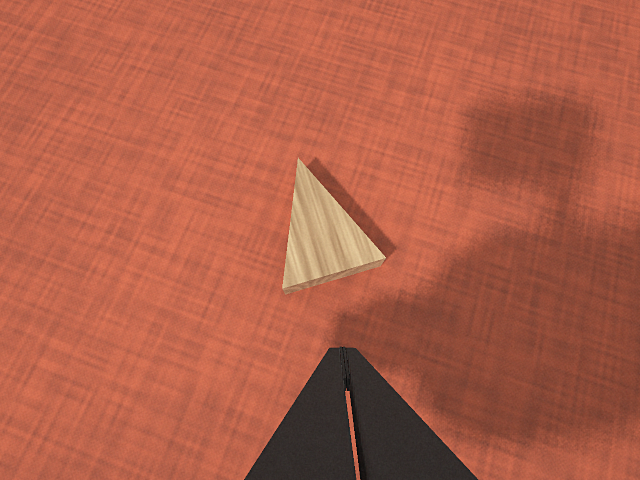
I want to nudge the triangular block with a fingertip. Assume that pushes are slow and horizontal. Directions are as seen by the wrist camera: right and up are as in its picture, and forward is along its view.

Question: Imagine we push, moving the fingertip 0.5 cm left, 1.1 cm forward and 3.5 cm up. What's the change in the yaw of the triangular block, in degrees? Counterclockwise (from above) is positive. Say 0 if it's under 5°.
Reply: 0
